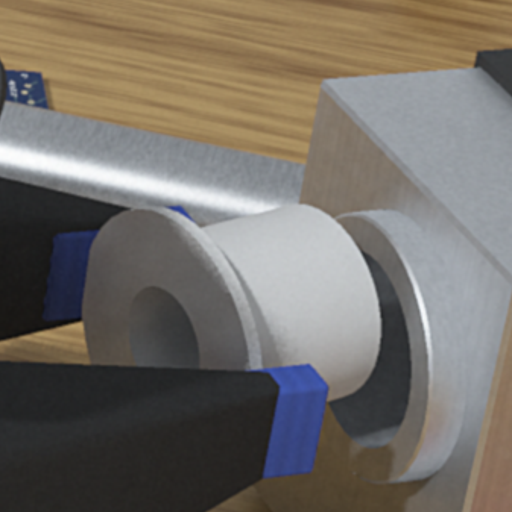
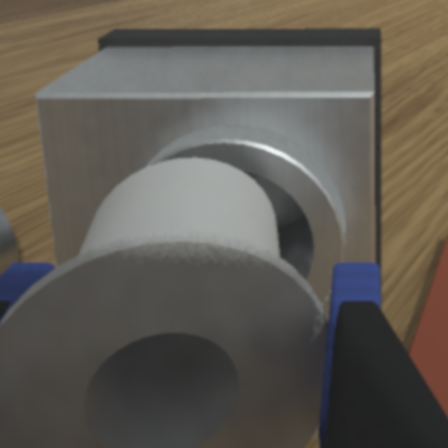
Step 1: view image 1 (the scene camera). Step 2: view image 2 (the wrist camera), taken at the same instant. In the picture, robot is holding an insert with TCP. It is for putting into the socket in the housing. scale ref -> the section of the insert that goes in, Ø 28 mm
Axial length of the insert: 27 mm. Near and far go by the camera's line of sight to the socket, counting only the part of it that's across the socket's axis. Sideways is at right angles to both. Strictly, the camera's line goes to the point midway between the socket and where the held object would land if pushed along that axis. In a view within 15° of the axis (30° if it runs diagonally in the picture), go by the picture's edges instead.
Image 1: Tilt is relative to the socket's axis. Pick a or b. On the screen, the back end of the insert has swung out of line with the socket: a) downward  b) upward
a
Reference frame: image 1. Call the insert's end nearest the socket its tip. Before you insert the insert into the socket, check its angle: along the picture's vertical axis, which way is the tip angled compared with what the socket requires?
Up
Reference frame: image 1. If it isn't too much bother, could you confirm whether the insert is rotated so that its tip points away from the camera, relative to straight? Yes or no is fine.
Yes
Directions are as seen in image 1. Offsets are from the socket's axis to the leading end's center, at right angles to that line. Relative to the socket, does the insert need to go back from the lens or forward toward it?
Forward toward the lens, 1 mm.
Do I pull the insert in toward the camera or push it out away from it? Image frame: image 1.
Pull it in toward the camera, 1 mm.
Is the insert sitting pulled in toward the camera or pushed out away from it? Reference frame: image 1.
Pushed out away from the camera, 1 mm.
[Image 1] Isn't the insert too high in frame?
Yes
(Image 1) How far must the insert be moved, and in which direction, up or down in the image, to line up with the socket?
7 mm down
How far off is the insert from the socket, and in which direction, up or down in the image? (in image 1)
7 mm up
